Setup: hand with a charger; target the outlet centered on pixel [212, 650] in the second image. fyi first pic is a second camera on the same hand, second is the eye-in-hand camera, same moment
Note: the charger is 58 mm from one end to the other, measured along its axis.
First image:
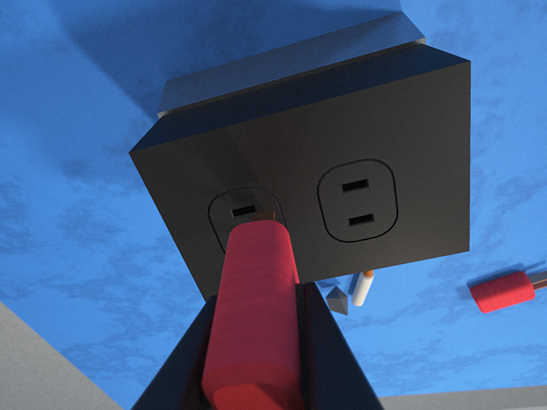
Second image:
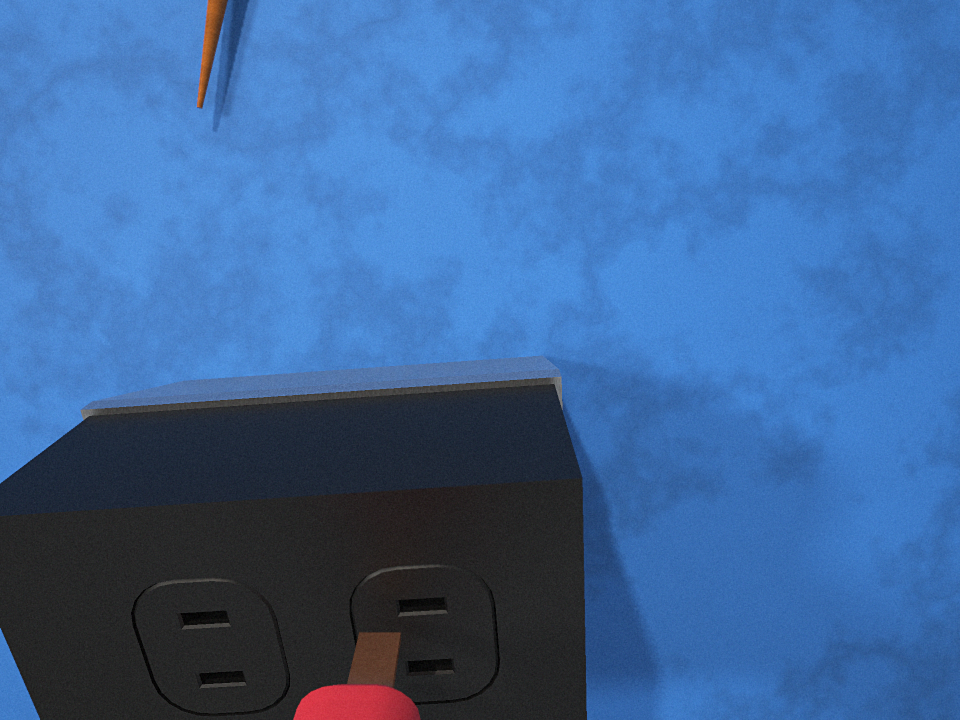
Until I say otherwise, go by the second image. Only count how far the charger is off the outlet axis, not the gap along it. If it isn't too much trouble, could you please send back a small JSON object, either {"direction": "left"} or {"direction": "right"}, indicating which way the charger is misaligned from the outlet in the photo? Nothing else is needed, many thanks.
{"direction": "right"}
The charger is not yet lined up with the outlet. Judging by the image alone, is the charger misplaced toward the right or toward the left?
Toward the right
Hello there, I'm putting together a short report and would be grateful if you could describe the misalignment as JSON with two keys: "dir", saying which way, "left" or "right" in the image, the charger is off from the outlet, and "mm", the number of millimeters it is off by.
{"dir": "right", "mm": 26}
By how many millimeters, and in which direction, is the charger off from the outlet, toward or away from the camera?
11 mm toward the camera
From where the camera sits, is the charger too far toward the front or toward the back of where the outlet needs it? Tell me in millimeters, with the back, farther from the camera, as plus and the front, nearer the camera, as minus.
-11 mm
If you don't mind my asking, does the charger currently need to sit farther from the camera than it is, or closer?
farther
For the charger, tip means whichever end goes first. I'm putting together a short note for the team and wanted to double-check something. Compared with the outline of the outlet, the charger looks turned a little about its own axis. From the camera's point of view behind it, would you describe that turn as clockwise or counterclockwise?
Clockwise
